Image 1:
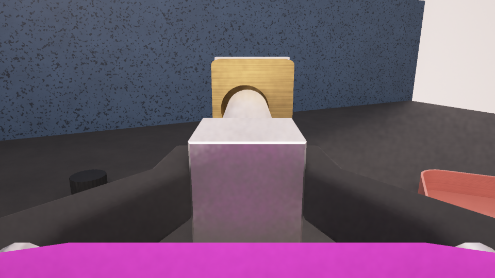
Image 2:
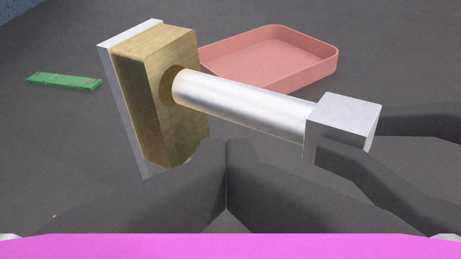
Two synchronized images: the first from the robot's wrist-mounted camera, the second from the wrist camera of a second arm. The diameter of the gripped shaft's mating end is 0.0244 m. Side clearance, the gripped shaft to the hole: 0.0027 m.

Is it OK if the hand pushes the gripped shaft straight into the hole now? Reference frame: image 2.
Yes. It's lined up and straight, so guide it straight in.
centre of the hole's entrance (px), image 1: (244, 109)
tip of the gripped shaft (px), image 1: (247, 110)
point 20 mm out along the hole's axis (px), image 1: (244, 115)
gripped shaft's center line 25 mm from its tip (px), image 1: (247, 118)
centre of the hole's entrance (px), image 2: (174, 86)
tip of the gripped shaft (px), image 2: (184, 86)
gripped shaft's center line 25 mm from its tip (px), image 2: (214, 95)
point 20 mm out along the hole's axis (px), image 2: (197, 93)
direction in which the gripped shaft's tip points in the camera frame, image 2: [-0.83, -0.30, 0.47]
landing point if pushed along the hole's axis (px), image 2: (175, 84)
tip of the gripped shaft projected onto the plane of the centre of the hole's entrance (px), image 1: (247, 107)
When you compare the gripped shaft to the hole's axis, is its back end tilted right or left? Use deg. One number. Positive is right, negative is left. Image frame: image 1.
0
